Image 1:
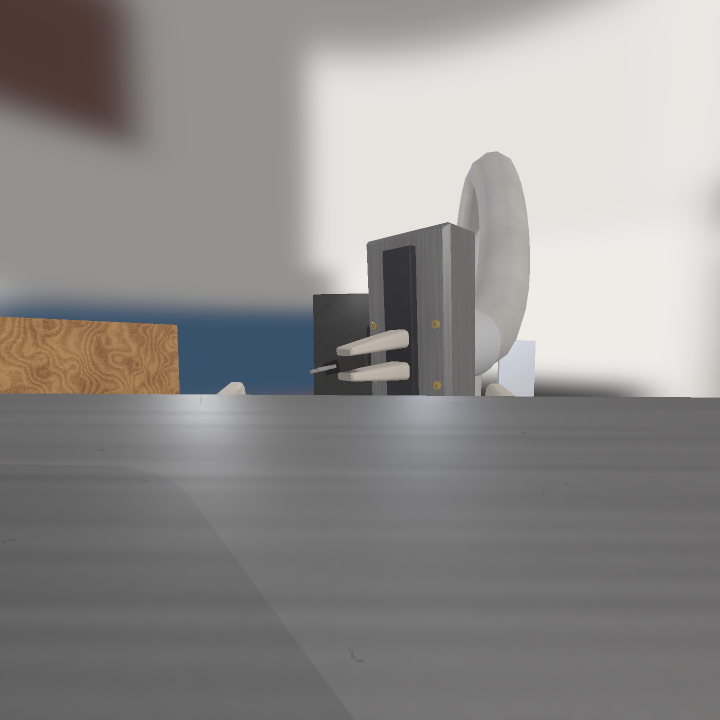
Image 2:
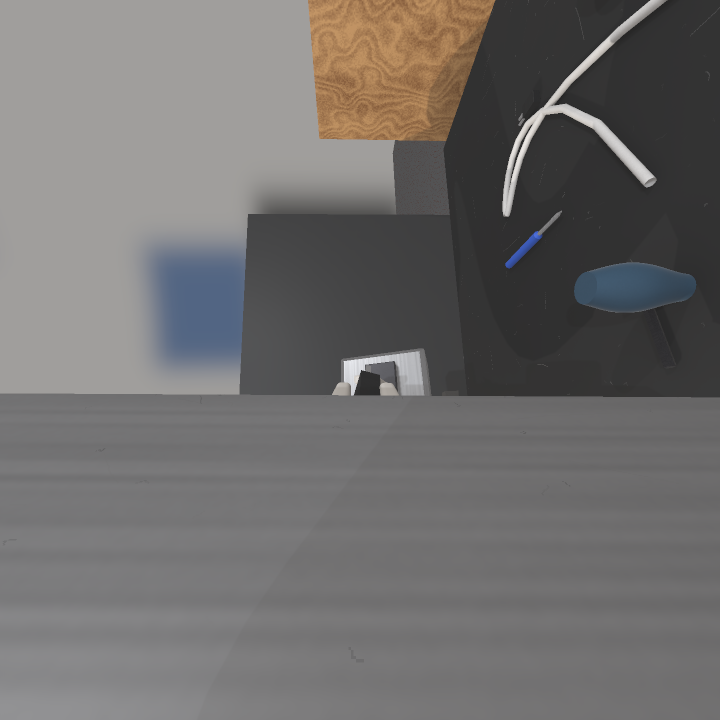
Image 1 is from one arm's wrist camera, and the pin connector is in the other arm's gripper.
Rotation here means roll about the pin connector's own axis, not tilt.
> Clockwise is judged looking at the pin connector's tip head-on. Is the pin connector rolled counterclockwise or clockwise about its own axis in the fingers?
counterclockwise
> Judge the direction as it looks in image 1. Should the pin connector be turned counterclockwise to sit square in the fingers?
no
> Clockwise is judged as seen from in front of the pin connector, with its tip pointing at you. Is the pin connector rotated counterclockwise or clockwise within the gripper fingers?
counterclockwise
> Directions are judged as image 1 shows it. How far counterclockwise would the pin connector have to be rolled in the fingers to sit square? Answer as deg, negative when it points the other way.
-14.7
